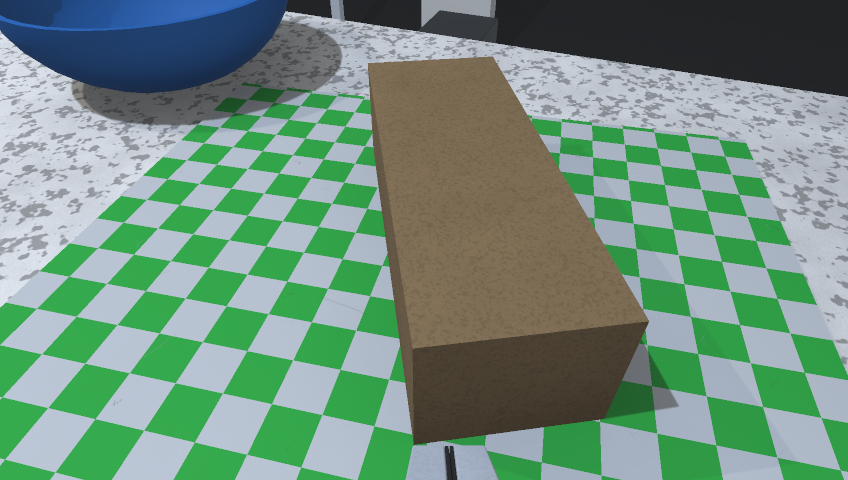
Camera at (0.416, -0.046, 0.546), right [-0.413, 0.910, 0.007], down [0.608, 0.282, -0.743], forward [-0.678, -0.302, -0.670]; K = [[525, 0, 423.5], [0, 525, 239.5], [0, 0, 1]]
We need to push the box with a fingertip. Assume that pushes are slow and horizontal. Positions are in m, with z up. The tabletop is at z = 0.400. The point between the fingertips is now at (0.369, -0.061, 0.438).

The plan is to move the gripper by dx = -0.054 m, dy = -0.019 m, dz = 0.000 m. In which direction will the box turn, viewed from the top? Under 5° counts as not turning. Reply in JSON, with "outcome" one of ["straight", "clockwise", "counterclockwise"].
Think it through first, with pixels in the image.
The push goes from (448, 470) to (460, 274).
In the image, it goes mostly up.
The center of mass is at (462, 205). Projected to the push's height, it's at (464, 174).
The push's line passes through the center of mass.
Pushing up, through the center of mass, slides it with almost no turn.
Answer: {"outcome": "straight"}

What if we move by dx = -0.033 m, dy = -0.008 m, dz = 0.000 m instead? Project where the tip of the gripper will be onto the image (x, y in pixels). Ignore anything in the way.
(470, 340)

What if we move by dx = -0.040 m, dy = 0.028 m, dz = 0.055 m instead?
(698, 187)

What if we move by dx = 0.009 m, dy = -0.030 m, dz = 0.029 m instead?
(280, 370)

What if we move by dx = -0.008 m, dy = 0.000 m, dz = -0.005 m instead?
(460, 450)
